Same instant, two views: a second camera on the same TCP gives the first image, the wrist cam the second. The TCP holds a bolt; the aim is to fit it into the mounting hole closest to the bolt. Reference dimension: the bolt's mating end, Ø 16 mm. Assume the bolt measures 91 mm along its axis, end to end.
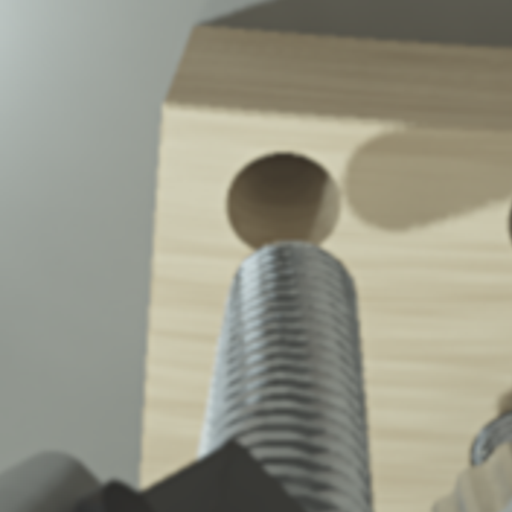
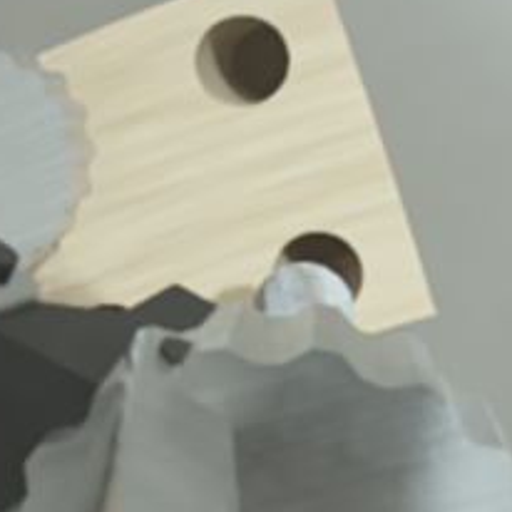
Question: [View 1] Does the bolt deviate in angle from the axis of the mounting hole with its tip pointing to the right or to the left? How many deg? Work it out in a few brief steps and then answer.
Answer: Tip at [292, 295]
30 mm back along its center line: [286, 427]
If it were straight, that would be at [297, 422]
The difference has a component of 11.4 px to the left
At about 10.41 px/mm, that's 11.4 / 10.41 = 1.1 mm
Its back end leans asin(1.1 / 30) = 2° that way, so its tip points to the right
Answer: Right, 2 degrees
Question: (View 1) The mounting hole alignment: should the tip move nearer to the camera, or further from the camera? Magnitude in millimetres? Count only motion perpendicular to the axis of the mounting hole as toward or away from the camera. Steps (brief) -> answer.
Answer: View 1: tip at [292, 295], mounting hole at [283, 205]
View 2: tip at [303, 311], mounting hole at [317, 275]
Let g be the gap along the axis, d the offset away from view 1's camera, and s the offset to the right in view 1
s ≈ 0.9 mm
In view 1 it looks 11.3 mm out along the axis: 0.35 g + 0.94 d - 0.01 s = 11.3
In view 2 it looks 5.8 mm out along the axis: 0.23 g - 0.82 d + 0.53 s = 5.8
Solving: g = 28.4 mm, d = 1.5 mm
Answer: Nearer, 1.5 mm
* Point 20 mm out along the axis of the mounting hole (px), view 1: [284, 258]
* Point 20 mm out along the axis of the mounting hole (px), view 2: [314, 302]
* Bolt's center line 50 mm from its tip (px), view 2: [292, 419]
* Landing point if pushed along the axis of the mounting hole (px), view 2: [310, 270]
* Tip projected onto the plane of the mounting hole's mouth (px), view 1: [289, 214]
